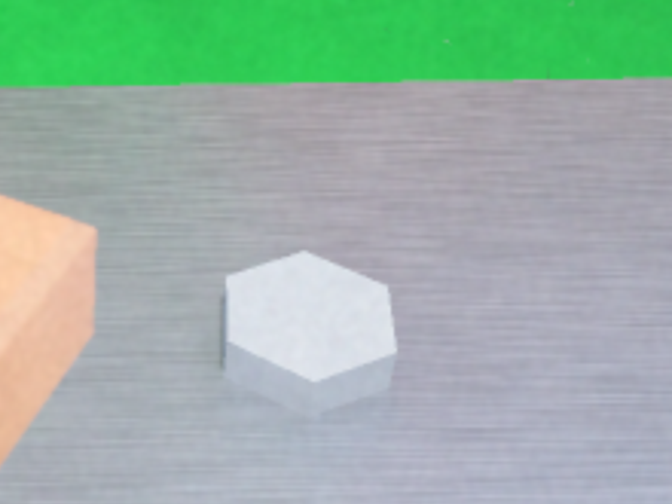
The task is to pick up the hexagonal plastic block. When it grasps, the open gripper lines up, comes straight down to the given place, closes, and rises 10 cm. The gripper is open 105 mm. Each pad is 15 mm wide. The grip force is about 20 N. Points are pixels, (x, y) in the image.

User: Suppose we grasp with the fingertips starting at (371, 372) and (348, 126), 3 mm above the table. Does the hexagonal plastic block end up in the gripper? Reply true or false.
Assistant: false
